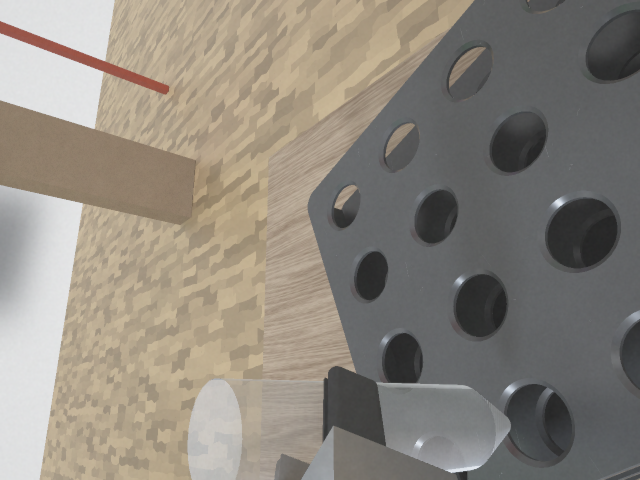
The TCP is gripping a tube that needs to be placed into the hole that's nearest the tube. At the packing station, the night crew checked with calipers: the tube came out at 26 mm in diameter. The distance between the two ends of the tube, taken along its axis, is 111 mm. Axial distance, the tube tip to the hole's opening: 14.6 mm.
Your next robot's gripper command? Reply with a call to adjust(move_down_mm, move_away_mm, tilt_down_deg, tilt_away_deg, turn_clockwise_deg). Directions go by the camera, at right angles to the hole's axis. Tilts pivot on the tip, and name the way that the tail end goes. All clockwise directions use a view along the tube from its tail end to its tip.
adjust(-0.6, -3.1, -1, 0, 0)
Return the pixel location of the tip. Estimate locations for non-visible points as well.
[502, 424]
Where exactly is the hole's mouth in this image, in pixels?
[533, 421]
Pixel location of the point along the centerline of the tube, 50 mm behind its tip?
[403, 429]
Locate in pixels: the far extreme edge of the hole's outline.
[501, 422]
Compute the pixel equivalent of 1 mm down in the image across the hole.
3.0
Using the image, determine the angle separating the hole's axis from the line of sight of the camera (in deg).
31 degrees
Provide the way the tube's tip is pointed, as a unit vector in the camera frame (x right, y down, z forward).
[0.78, 0.18, 0.60]
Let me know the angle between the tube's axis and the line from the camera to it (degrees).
34 degrees
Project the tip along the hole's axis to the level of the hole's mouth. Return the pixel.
[525, 423]
